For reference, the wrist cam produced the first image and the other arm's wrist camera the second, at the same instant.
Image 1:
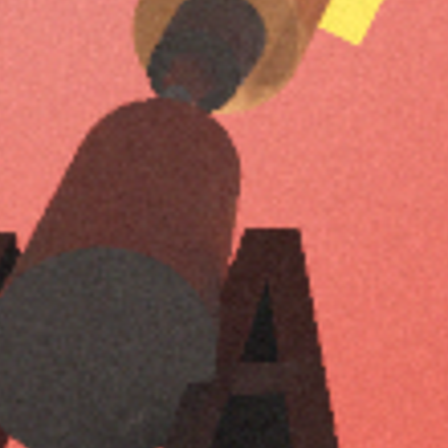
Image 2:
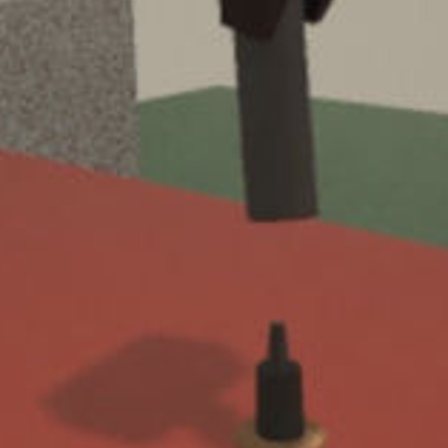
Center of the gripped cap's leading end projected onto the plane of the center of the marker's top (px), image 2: x=285, y=319
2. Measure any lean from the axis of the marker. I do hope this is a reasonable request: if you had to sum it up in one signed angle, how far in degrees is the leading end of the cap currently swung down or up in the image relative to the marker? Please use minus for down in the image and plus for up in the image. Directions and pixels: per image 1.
-8°
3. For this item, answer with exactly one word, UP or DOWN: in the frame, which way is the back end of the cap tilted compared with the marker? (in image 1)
UP
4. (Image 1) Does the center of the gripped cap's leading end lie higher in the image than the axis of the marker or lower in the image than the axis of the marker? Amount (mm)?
Lower, 0.5 mm
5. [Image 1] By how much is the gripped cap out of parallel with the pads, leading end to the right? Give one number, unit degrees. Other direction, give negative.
-11
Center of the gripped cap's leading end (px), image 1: x=157, y=176
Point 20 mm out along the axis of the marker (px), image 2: x=274, y=208
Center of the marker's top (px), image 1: x=176, y=100
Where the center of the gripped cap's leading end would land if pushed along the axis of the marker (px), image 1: x=201, y=104
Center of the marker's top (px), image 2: x=277, y=323
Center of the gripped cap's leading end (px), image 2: x=282, y=218
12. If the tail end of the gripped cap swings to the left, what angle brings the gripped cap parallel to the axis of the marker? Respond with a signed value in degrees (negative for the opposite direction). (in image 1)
8
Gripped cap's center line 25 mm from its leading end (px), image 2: x=271, y=68
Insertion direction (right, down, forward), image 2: [0.05, 0.98, 0.18]
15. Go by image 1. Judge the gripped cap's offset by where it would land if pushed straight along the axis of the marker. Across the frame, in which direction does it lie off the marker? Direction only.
right
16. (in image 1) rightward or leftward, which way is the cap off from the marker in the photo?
rightward
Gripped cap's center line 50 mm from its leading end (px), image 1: x=98, y=357
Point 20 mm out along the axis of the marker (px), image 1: x=123, y=181
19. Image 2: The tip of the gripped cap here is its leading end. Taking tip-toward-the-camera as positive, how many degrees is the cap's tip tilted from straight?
11 degrees
